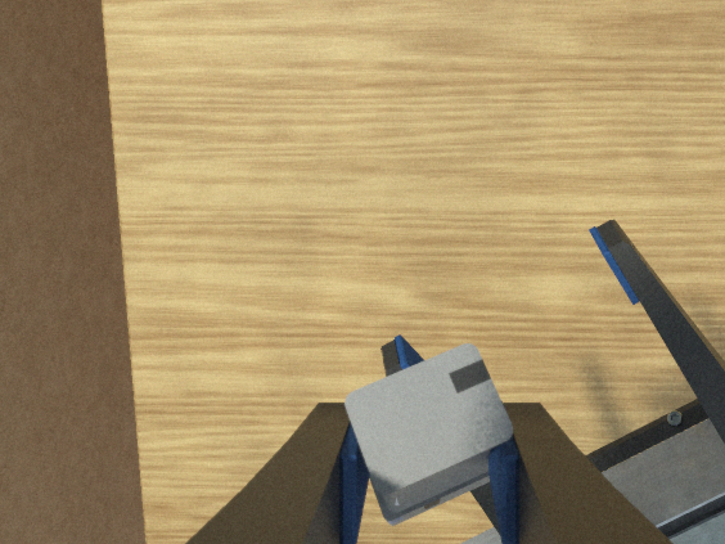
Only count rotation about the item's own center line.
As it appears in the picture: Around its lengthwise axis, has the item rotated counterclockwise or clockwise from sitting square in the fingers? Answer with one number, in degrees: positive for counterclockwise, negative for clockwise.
23.0
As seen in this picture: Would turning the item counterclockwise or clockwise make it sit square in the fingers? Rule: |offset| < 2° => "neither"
clockwise
